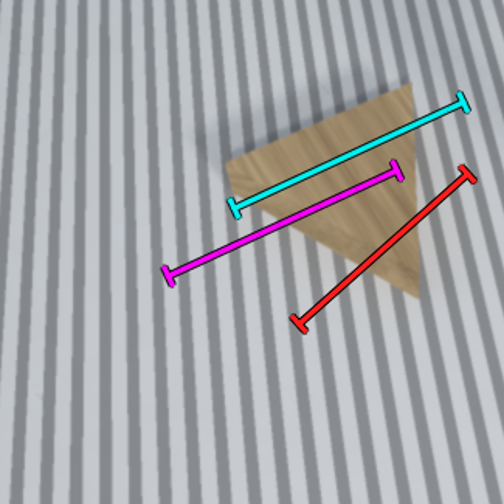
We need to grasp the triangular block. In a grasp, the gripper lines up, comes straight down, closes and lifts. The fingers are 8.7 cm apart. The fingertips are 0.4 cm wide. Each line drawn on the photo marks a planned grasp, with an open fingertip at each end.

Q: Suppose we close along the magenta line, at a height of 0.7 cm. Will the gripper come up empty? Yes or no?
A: Yes
